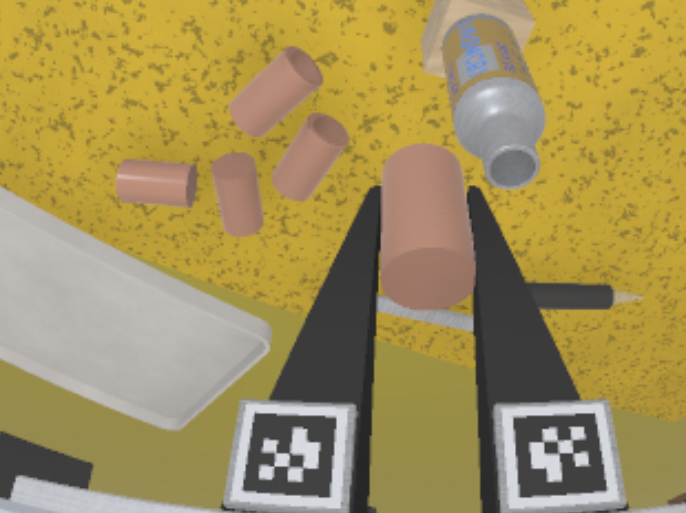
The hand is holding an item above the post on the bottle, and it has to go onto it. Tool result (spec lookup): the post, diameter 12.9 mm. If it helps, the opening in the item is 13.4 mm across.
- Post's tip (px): (512,168)
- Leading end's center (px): (422,175)
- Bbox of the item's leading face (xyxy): [382, 142, 462, 205]
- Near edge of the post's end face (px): (510,146)
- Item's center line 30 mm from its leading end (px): (429,276)
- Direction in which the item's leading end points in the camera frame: [-0.05, -0.70, 0.71]

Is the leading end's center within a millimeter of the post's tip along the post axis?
Yes
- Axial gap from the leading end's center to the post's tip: 0.1 mm
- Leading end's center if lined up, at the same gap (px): (512,168)
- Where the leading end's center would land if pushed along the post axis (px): (422,175)

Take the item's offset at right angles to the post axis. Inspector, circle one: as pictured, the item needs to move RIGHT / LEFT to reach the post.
Right

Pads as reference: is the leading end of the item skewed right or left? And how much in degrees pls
Left, 3°
